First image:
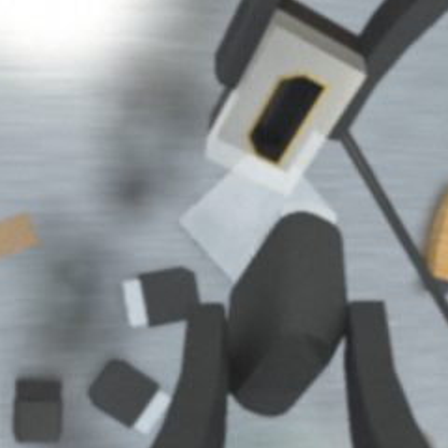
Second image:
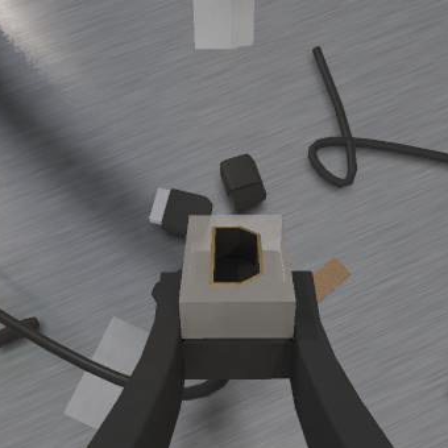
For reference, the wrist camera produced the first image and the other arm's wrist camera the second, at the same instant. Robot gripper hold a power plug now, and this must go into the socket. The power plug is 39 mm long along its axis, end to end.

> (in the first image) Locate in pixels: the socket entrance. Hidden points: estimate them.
(282, 117)
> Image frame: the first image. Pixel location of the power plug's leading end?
(284, 243)
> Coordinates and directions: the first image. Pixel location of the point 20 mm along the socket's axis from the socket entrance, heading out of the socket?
(283, 160)
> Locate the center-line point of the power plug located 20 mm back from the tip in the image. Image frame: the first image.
(283, 305)
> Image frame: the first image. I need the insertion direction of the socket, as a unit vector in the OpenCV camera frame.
[0.01, -0.72, 0.70]
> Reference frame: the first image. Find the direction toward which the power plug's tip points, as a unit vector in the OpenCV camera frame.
[0.02, -0.72, 0.70]
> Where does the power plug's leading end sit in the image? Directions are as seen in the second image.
(224, 35)
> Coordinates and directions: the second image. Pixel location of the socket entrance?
(236, 253)
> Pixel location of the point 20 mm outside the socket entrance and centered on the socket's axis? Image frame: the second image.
(236, 172)
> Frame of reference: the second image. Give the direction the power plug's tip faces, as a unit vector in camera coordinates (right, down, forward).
[0.00, 0.79, 0.61]
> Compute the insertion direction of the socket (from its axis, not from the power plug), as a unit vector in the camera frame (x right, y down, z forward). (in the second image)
[0.01, 0.79, 0.62]
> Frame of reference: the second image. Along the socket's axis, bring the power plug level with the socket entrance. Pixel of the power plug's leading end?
(227, 245)
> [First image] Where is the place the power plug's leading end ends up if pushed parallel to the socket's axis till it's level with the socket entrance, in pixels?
(282, 133)
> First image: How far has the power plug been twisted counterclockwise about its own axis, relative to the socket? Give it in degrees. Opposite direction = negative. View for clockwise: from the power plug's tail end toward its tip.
0
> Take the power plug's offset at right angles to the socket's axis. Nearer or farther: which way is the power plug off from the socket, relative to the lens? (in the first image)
Farther
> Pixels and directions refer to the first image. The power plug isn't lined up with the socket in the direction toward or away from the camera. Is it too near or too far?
Too far
